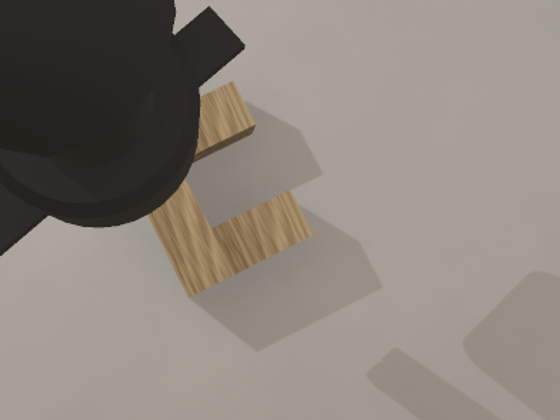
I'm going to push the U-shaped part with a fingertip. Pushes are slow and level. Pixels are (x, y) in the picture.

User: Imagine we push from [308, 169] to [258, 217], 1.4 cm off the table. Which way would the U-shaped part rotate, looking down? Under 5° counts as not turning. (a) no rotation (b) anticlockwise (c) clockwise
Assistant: c
